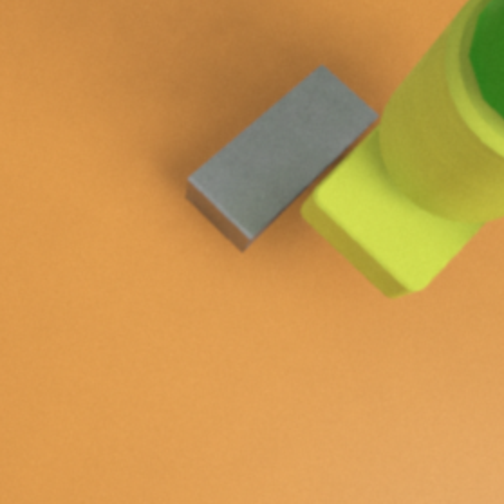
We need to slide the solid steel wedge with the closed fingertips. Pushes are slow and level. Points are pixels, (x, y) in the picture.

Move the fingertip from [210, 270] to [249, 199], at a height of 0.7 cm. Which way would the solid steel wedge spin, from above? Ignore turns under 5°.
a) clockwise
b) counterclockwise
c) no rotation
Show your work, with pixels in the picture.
In the picture, it goes mostly up.
The center of mass is at [266, 169]. Projected to the push's height, it's at [264, 173].
The push's line passes through the center of mass.
Pushing up, through the center of mass, slides it with almost no turn.
Answer: c
